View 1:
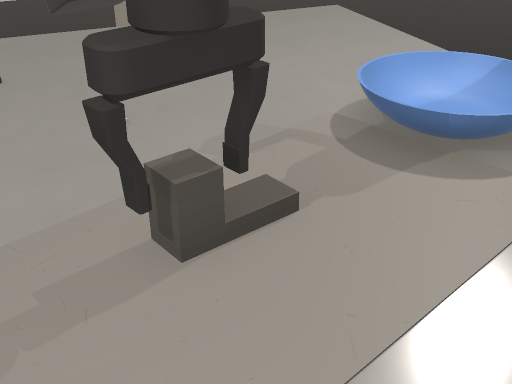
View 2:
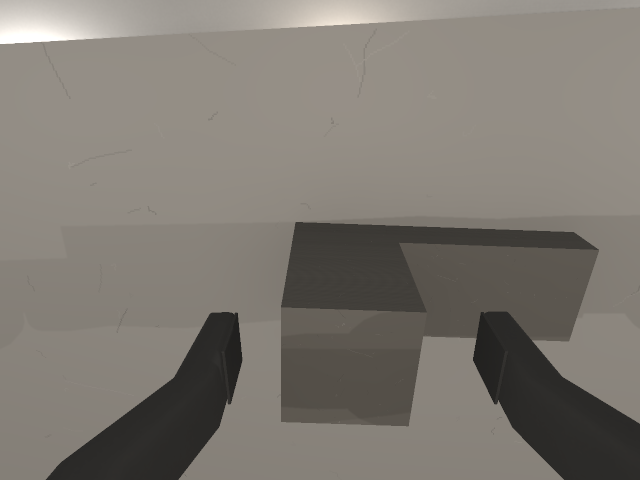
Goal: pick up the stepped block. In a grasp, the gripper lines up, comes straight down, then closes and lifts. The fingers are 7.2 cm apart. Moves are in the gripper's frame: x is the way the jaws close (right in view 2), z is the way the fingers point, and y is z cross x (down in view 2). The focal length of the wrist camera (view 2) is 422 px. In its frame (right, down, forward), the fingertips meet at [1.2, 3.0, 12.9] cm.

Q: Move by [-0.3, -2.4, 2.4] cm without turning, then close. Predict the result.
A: It's held firmly, and lifts cleanly.
